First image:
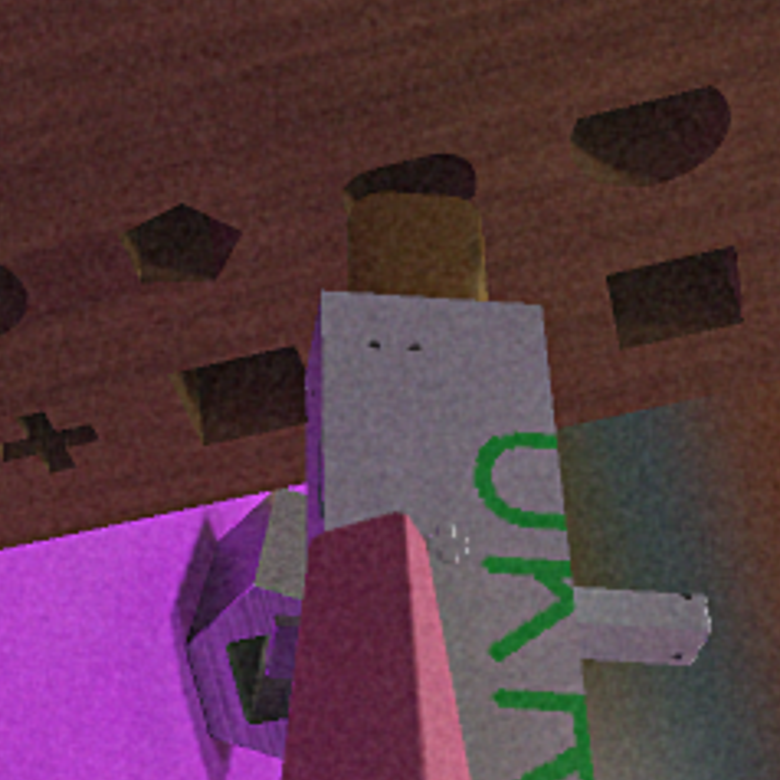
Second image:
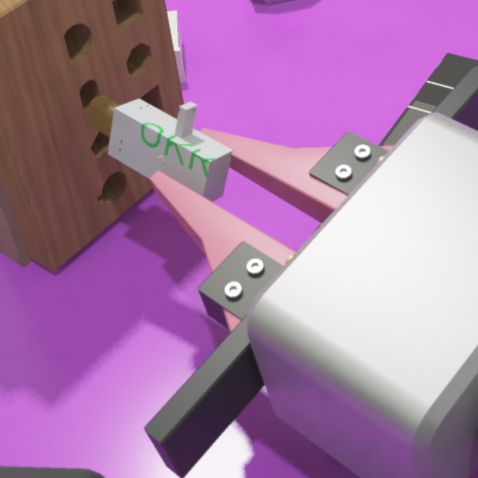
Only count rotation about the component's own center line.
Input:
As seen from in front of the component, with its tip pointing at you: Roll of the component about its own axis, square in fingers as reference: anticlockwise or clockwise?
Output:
anticlockwise
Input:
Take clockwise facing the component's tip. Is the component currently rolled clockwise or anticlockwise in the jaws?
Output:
anticlockwise
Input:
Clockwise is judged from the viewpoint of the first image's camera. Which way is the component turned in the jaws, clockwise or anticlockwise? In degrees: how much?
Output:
29° clockwise
